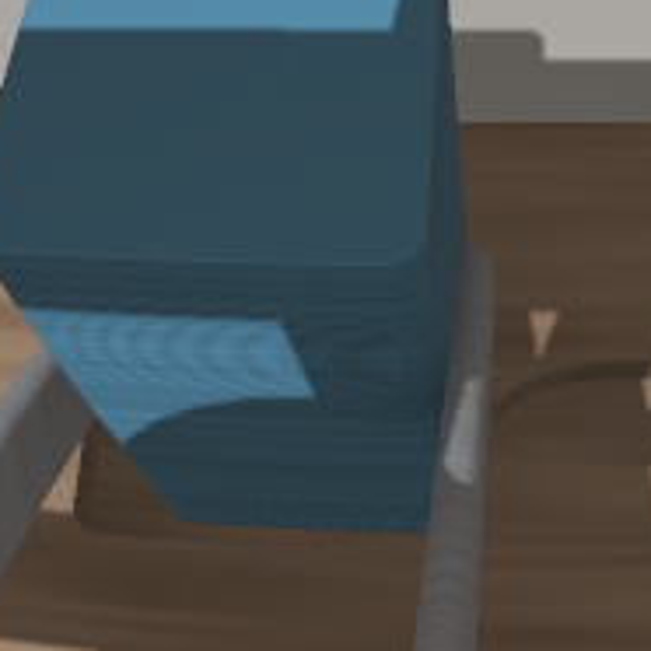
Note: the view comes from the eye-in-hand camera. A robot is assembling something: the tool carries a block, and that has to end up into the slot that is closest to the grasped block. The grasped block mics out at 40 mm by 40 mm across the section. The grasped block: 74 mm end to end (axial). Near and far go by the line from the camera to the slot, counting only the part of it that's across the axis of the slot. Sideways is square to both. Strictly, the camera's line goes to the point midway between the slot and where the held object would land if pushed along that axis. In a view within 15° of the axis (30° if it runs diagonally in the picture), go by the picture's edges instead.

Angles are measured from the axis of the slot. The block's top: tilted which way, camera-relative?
Away from the camera.
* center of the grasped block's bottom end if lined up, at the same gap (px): (219, 395)
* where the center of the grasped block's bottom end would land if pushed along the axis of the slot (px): (327, 402)
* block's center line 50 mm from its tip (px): (258, 205)
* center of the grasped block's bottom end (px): (323, 392)
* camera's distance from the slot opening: 18.6 cm
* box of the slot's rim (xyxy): [69, 272, 376, 551]
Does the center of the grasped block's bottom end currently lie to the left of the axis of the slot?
no
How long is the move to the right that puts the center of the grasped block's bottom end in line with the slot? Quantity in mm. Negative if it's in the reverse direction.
-13.3
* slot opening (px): (225, 405)
